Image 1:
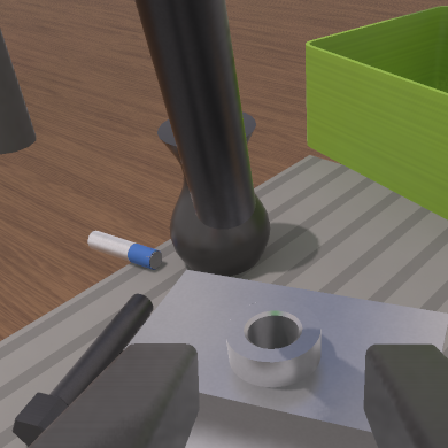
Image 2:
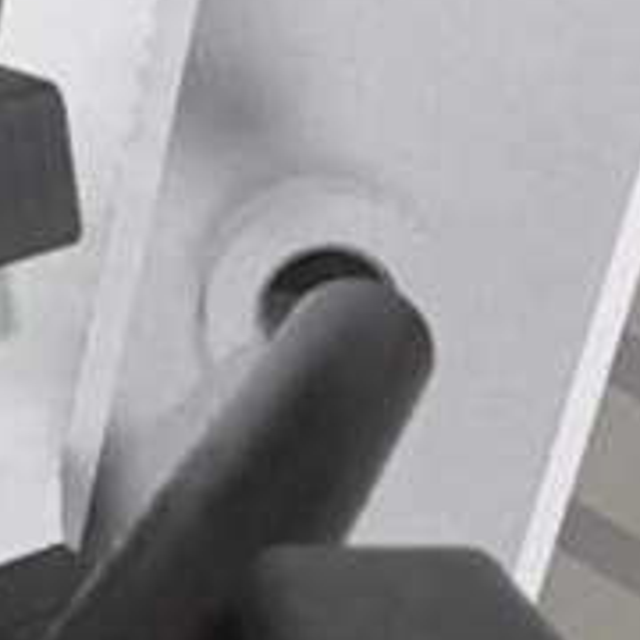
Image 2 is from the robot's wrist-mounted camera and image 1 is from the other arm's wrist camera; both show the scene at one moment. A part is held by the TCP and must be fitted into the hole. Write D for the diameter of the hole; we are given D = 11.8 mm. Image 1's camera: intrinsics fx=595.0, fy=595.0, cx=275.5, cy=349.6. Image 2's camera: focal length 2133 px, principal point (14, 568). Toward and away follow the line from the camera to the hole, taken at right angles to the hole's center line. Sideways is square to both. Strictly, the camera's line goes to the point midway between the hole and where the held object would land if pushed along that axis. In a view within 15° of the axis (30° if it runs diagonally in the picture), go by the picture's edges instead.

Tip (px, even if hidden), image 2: (360, 348)
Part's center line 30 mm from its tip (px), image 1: (196, 71)
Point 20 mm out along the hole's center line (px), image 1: (267, 254)
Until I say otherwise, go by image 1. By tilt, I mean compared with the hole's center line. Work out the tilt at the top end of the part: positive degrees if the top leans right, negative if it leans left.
-3.1°
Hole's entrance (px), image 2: (326, 315)
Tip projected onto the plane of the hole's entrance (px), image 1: (241, 332)
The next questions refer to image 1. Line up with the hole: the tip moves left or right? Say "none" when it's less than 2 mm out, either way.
Right
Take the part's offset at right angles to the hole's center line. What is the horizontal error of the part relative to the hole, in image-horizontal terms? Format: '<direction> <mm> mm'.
left 7.3 mm
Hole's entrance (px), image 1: (273, 329)
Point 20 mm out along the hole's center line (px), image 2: (358, 388)
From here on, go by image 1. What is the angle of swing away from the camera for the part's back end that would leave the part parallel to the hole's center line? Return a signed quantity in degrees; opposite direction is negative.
+19.2
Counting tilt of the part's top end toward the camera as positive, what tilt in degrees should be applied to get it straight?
-19.2°
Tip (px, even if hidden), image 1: (226, 209)
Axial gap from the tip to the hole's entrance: 3.11 cm
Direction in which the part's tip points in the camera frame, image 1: [0.07, 0.47, 0.88]
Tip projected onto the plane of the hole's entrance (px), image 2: (311, 238)
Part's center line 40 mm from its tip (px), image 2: (224, 563)
